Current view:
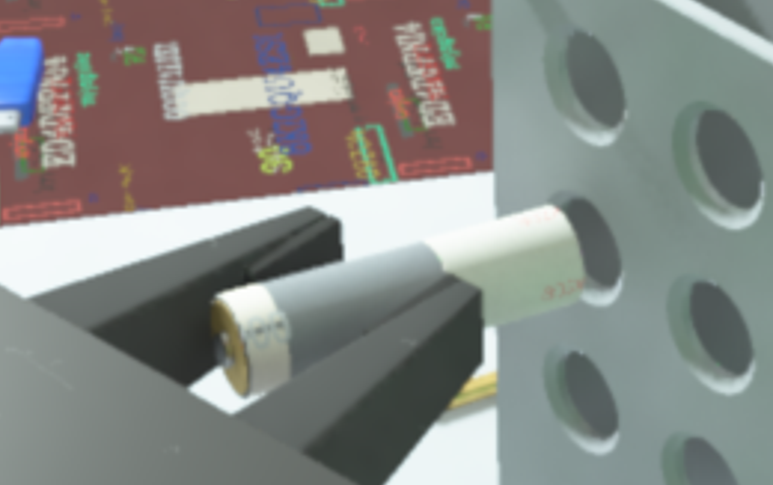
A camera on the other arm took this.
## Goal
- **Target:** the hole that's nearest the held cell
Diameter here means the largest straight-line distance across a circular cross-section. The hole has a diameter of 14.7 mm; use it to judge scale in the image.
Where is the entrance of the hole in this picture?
(582, 248)
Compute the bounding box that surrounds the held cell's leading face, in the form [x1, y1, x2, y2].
[538, 206, 586, 302]
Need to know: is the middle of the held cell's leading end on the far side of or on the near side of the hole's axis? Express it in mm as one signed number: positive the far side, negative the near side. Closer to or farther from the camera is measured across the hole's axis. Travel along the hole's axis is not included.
-5
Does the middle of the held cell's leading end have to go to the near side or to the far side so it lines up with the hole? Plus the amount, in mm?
far side, 5 mm
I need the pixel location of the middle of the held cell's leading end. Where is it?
(562, 254)
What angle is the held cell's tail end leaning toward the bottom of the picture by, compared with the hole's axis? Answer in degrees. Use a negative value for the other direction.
-8
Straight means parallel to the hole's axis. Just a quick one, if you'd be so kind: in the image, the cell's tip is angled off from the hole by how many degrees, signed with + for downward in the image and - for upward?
+8°
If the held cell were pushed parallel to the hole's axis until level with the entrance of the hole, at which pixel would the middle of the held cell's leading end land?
(596, 238)
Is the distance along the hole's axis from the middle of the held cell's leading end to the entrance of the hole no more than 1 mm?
no
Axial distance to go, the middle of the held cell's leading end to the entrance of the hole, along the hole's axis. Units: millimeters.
6 mm
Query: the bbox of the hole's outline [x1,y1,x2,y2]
[550, 200, 614, 294]
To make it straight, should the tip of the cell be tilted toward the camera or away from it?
The tip should be tilted 8° away from the camera.
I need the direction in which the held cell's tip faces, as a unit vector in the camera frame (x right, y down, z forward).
[0.85, -0.22, 0.49]
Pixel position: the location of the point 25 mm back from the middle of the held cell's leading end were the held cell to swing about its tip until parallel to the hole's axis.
(420, 320)
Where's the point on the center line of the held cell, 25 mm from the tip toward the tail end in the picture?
(401, 299)
